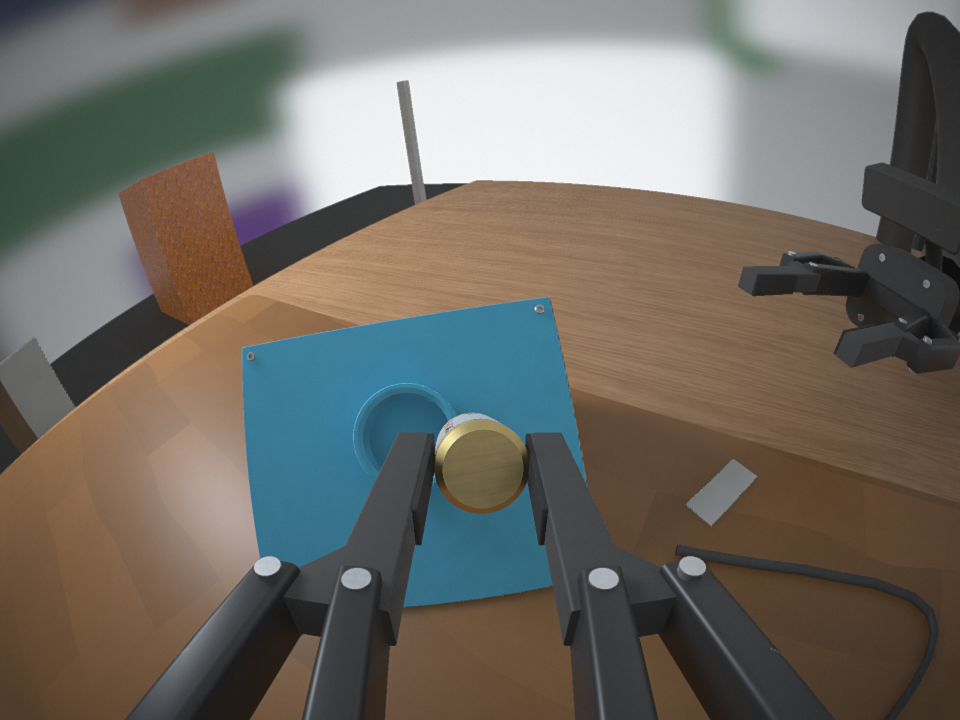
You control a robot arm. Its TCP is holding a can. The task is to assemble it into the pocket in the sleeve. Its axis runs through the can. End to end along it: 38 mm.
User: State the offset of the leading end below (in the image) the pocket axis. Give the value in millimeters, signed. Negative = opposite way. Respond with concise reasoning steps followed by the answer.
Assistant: Leading end at [471, 447], pocket at [405, 436]
Gap along the axis ≈ 9.4 mm
Pushed straight in, it lands at [472, 448]
Its miss has a component of 11.3 px toward the bottom of the picture
Scale that way ≈ 2.83 px/mm
Offset = 11.3 / 2.83 = 4.0 mm
=> 4.0

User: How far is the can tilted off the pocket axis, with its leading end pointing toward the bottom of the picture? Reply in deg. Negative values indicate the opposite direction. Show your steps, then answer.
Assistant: Leading end at [471, 447]
30 mm back along its center line: [480, 464]
If it were straight, that would be at [469, 443]
The difference has a component of 20.5 px toward the bottom of the picture
At about 3.87 px/mm, that's 20.5 / 3.87 = 5.3 mm
Its rear end leans asin(5.3 / 30) = 10° that way, so its leading end points toward the top of the picture
=> -10

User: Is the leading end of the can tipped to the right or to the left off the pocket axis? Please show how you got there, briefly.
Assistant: Leading end at [471, 447]
30 mm back along its center line: [480, 464]
If it were straight, that would be at [469, 443]
The difference has a component of 10.7 px to the right
At about 3.9 px/mm, that's 10.7 / 3.9 = 2.7 mm
Its rear end leans asin(2.7 / 30) = 5° that way, so its leading end points to the left
=> left

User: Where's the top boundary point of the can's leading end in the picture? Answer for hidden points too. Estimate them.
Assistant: [472, 418]

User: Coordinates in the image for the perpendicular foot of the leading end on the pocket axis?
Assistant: [400, 434]
